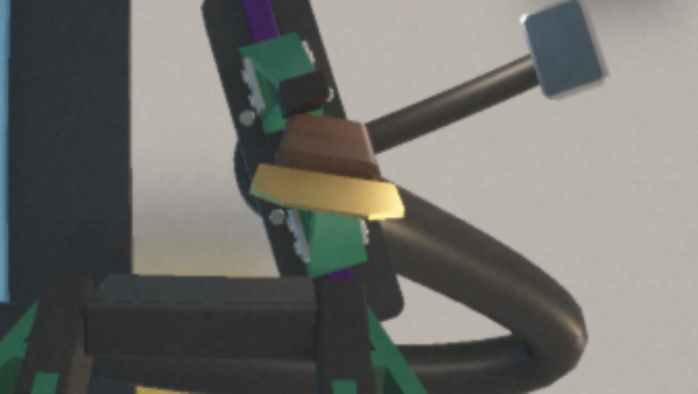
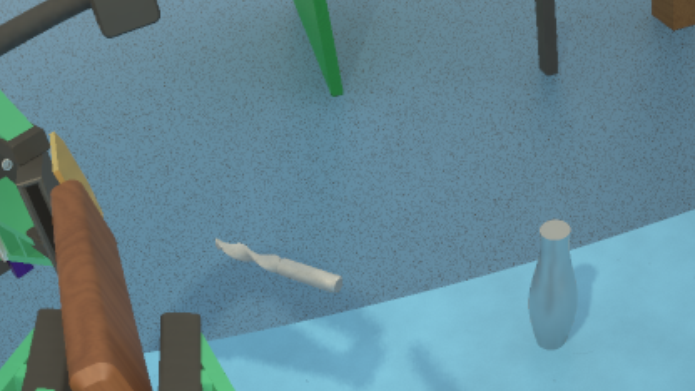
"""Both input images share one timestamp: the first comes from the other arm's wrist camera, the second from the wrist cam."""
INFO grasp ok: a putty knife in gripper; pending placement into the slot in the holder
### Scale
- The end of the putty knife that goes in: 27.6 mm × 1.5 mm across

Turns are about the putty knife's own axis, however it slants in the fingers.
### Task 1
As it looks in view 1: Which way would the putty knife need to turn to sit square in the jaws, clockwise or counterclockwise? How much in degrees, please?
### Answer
Counterclockwise, 27°
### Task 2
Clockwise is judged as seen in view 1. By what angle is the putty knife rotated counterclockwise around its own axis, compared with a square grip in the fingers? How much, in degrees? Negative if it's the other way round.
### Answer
-27
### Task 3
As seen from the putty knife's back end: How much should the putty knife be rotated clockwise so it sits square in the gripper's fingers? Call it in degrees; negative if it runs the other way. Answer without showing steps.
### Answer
27
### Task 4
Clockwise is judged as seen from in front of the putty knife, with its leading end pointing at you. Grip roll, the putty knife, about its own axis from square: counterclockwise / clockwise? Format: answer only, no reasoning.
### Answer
Clockwise
